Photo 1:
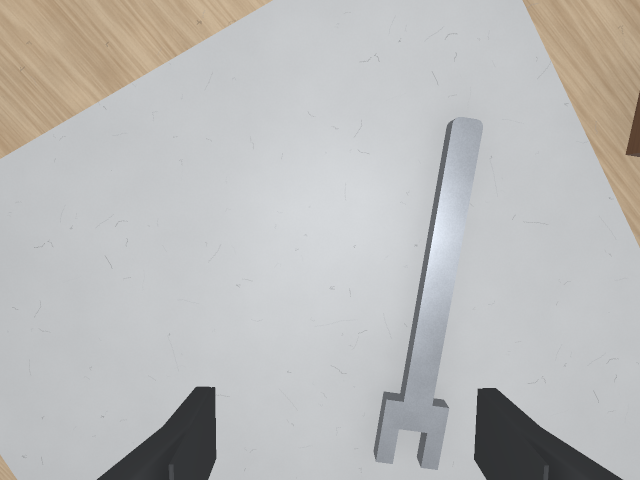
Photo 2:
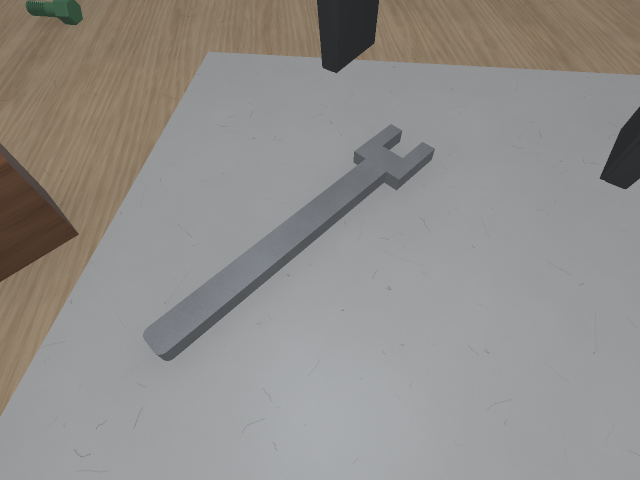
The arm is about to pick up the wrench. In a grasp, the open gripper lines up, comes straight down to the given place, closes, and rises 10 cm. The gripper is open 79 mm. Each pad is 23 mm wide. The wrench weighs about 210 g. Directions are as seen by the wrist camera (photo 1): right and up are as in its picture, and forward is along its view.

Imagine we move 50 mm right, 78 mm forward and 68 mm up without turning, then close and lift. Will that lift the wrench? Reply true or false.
true
